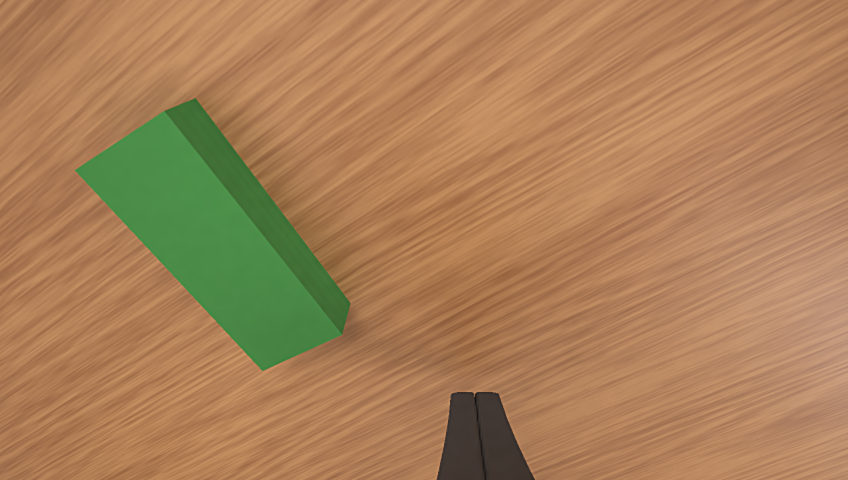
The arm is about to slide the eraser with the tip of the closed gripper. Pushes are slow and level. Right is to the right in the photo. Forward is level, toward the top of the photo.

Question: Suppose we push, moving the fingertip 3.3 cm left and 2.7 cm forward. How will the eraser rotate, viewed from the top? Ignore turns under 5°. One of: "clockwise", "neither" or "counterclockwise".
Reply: neither

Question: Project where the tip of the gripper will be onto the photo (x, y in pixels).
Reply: [325, 304]

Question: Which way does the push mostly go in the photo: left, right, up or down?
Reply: left
